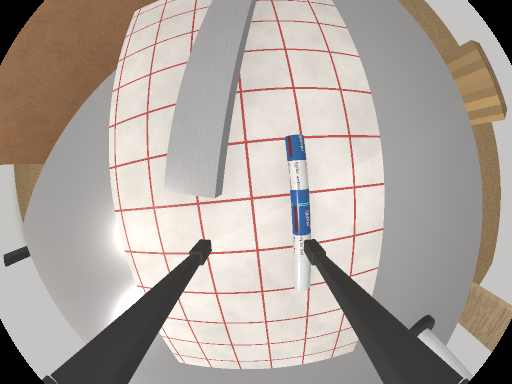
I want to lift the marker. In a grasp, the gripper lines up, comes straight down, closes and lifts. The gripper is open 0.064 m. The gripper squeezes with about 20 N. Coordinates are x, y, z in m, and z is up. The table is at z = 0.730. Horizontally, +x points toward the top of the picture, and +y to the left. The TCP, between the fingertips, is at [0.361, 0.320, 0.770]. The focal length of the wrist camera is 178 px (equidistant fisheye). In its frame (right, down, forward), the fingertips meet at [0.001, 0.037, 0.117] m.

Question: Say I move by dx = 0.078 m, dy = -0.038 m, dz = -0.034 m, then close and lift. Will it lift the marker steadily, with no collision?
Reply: Yes

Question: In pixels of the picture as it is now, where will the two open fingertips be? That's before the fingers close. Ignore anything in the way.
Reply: [265, 138] and [337, 142]

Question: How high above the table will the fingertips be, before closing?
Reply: 0.006 m

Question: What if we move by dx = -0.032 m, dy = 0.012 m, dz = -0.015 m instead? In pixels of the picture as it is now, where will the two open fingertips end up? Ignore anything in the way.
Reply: [205, 272] and [282, 273]

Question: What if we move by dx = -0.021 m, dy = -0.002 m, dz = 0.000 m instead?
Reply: [217, 271] and [304, 271]

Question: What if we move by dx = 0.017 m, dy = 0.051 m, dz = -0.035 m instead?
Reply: [167, 210] and [234, 211]

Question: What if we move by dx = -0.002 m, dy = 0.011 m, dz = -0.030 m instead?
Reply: [207, 233] and [281, 234]

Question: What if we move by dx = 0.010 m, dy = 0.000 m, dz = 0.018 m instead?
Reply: [202, 242] and [312, 241]
